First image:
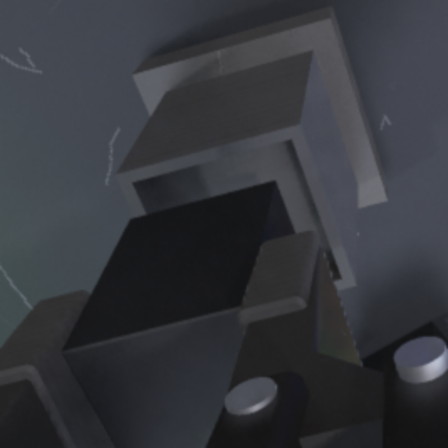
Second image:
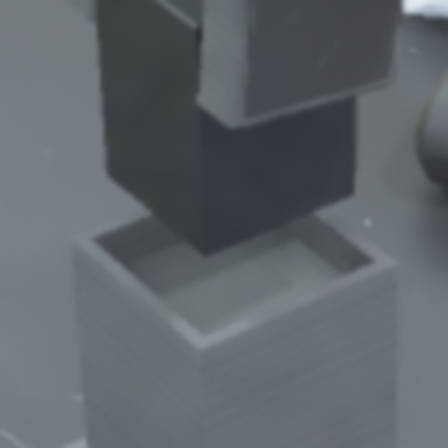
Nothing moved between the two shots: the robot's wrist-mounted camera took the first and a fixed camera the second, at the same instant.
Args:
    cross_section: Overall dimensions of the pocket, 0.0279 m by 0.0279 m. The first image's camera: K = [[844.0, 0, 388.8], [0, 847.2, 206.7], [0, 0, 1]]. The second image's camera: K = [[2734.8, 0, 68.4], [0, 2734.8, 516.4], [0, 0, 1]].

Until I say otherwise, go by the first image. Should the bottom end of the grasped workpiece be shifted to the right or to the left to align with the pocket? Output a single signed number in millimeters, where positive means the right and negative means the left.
0.4

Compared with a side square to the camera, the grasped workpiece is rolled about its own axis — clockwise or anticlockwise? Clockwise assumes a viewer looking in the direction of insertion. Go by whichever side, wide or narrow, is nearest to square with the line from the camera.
Anticlockwise
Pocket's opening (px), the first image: (240, 232)
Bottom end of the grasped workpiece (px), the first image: (229, 262)
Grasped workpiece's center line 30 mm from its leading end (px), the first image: (197, 383)
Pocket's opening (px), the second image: (232, 250)
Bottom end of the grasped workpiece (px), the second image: (229, 186)
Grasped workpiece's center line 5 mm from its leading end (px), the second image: (228, 155)
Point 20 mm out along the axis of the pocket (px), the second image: (227, 124)
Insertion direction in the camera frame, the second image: [0.07, 0.76, 0.65]
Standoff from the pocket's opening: 10.0 mm
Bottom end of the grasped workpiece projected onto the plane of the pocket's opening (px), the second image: (231, 248)
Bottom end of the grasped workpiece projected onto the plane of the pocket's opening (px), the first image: (238, 231)

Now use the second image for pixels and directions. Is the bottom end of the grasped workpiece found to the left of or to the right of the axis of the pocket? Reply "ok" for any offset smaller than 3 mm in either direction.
ok
